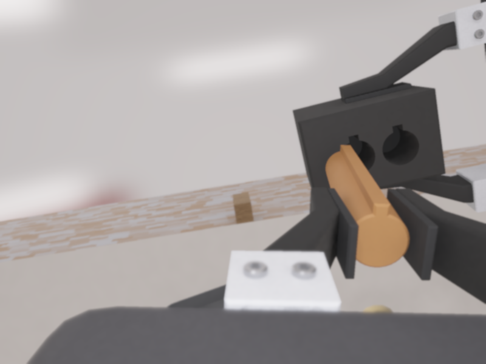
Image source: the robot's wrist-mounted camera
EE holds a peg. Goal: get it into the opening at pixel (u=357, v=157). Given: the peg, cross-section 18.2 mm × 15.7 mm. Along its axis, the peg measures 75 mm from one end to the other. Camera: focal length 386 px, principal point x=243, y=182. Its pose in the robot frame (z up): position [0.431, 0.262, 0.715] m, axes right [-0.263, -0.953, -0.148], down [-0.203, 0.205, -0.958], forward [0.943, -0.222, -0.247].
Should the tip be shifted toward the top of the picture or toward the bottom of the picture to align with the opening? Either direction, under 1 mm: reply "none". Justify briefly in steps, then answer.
Tip at x=343, y=167, opening at x=357, y=157
Gap along the axis ≈ 5.8 mm
Pushed straight in, it lands at x=341, y=164
Its miss has a component of 7.1 px toward the bottom of the picture
Scale that way ≈ 2.14 px/mm
Offset = 7.1 / 2.14 = 3.3 mm
Answer: up
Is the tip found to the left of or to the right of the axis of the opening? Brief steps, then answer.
Tip at x=343, y=167, opening at x=357, y=157
Gap along the axis ≈ 5.8 mm
Pushed straight in, it lands at x=341, y=164
Its miss has a component of 15.4 px to the left
Scale that way ≈ 2.23 px/mm
Offset = 15.4 / 2.23 = 6.9 mm
Answer: left
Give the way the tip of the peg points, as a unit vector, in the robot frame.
[0.92, -0.39, 0.03]
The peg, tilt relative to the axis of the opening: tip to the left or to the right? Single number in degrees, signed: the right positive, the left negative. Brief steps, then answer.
Tip at x=343, y=167
50 mm back along its center line: x=362, y=207
If it were straight, that would be at x=370, y=206
The difference has a component of 8.0 px to the left
At about 3.18 px/mm, that's 8.0 / 3.18 = 2.5 mm
Its back end leans asin(2.5 / 50) = 3° that way, so its tip points to the right
Answer: 3
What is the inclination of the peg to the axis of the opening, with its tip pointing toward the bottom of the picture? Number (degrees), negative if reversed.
-1
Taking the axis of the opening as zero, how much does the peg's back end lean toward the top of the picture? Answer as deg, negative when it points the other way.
-1
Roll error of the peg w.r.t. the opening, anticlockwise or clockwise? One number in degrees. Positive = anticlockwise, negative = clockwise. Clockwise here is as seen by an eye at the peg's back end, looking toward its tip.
-14
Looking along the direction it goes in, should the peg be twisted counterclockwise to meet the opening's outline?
Yes.
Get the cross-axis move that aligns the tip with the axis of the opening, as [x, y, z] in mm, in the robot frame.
[-2.6, -6.9, 2.3]
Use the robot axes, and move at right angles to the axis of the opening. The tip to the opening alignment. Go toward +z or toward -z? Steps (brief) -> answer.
Move to the right ≈ 6.9 mm, along [-0.33, -0.93, -0.15]
Move toward the bottom of the picture ≈ -3.3 mm, along [0.07, 0.13, -0.99]
z: 6.9 × -0.15 + -3.3 × -0.99 = 2.2 mm
Answer: +z
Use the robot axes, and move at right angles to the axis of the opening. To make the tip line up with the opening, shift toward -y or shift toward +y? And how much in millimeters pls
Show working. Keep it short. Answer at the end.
Move to the right ≈ 6.9 mm, along [-0.33, -0.93, -0.15]
Move toward the bottom of the picture ≈ -3.3 mm, along [0.07, 0.13, -0.99]
y: 6.9 × -0.93 + -3.3 × 0.13 = -6.8 mm
Answer: -y, 6.8 mm
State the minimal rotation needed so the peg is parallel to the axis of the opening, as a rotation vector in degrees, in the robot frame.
[0, 0, 3]
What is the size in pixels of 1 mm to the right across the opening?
2.2
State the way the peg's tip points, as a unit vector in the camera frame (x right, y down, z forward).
[0.12, -0.29, 0.95]
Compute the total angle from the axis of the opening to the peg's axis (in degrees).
3°
